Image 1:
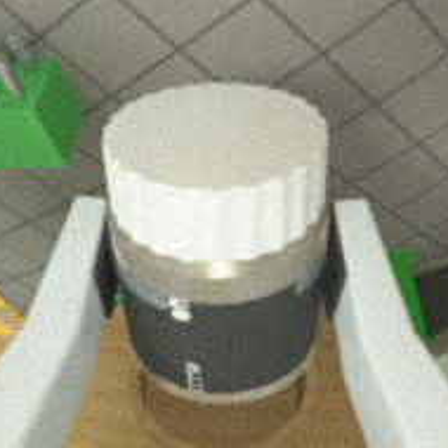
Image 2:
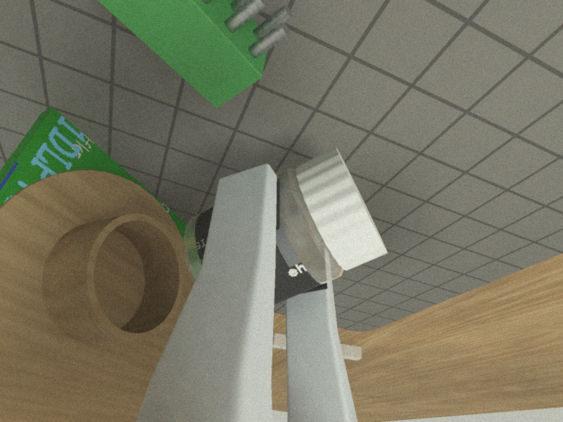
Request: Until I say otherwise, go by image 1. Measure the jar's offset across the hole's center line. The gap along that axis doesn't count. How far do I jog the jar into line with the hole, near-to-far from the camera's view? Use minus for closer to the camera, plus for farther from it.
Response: +1.0 mm
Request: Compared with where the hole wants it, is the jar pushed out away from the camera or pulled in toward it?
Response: Pulled in
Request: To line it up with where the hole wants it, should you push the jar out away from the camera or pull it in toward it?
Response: Push out
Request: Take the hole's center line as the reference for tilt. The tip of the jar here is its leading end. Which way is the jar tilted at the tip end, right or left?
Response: Right
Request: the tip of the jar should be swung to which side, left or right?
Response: left
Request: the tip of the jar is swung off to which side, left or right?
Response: right
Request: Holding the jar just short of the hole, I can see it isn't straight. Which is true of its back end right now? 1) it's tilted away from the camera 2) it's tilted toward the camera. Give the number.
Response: 1
